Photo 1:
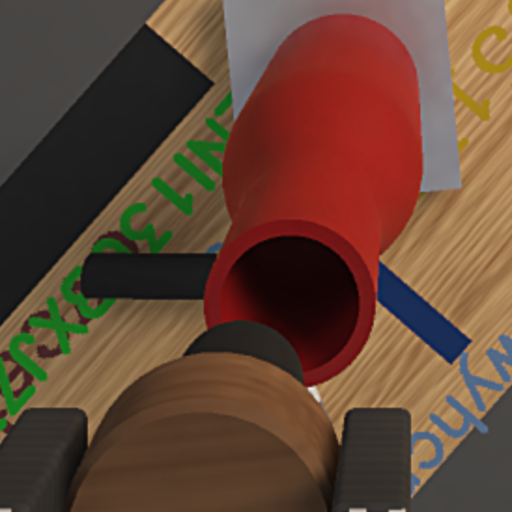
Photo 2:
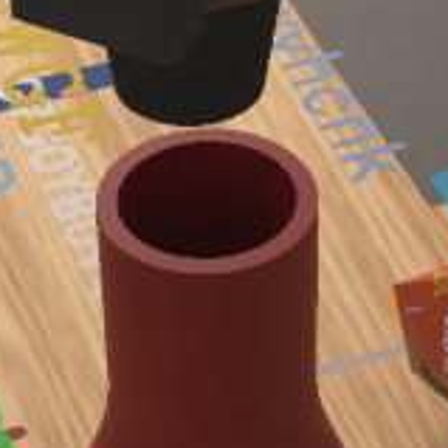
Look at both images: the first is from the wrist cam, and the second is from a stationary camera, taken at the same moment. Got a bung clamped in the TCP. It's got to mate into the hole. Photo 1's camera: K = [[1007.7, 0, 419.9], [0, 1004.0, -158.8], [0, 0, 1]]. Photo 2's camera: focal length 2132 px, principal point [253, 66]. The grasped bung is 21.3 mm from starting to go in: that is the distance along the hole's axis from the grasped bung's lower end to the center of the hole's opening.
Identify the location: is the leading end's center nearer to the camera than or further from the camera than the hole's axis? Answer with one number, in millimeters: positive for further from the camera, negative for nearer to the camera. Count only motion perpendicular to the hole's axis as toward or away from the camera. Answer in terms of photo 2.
-4.2

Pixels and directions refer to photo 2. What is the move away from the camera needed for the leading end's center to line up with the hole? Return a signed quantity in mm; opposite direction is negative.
4.2

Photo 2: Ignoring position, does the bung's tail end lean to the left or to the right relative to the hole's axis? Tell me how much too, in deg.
Right, 1°

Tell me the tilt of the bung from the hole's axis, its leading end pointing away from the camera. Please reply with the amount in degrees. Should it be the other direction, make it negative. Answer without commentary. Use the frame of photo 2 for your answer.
-1

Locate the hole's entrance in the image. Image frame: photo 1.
[289, 304]

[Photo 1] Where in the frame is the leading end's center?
[239, 383]

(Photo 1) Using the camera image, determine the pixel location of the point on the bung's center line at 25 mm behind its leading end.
[207, 506]

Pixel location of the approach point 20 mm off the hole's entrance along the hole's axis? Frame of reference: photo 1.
[273, 372]

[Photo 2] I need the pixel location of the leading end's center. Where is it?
[189, 80]

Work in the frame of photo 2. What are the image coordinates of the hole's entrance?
[206, 198]

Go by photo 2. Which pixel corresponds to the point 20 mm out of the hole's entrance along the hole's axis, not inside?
[202, 66]

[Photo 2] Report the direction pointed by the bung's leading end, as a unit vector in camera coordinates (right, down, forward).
[-0.01, 0.81, 0.59]

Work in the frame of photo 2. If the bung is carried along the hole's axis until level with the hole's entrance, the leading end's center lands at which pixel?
[194, 221]

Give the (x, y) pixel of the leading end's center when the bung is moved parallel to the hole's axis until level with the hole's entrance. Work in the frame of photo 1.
[261, 309]
